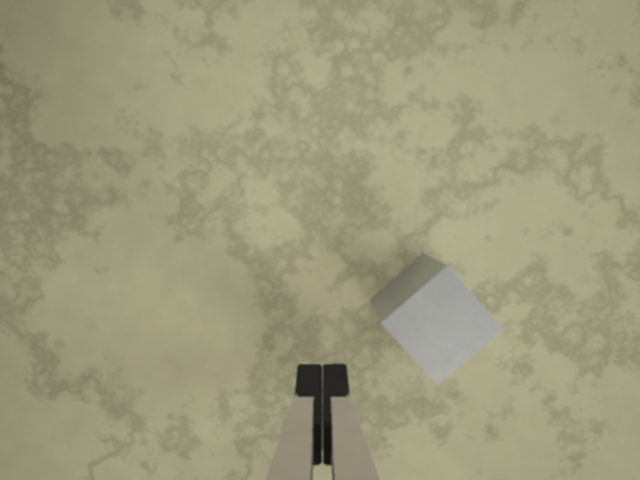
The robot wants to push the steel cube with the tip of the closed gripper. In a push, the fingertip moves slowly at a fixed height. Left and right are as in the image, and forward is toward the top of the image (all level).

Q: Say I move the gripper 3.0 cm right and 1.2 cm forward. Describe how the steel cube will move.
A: It slides, and turns counterclockwise by about 30° (seen from above).
